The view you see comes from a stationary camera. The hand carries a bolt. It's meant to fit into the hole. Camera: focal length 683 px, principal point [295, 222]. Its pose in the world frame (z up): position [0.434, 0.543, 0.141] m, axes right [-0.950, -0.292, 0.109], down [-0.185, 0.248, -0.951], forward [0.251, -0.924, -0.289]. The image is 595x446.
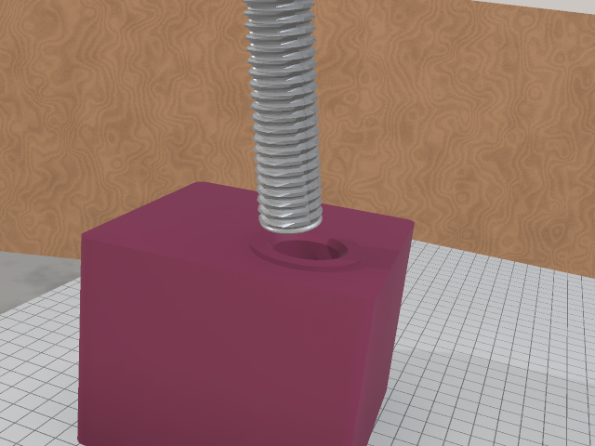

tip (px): [291, 221]
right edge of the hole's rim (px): [341, 249]
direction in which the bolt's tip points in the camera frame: [0.05, 0.91, 0.41]
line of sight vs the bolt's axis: 66°
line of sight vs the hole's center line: 71°
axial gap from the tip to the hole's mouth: 7.2 mm
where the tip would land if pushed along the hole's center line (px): [288, 243]
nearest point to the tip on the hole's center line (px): [310, 223]
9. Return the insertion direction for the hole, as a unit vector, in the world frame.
[0.00, 0.00, -1.00]
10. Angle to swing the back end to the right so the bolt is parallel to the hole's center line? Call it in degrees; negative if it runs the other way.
9
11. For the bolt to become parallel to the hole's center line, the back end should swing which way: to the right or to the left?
right
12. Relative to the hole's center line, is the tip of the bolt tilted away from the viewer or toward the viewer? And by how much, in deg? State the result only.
away, 8°
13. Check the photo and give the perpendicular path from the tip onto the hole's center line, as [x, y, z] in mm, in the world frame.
[-5.6, -1.8, 0.0]
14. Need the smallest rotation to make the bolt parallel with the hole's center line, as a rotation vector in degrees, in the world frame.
[10, -6, 0]
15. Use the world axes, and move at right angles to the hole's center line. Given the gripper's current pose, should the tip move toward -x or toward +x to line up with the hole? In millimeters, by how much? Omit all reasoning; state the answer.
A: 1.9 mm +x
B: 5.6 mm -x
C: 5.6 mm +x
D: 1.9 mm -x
B
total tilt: 12°
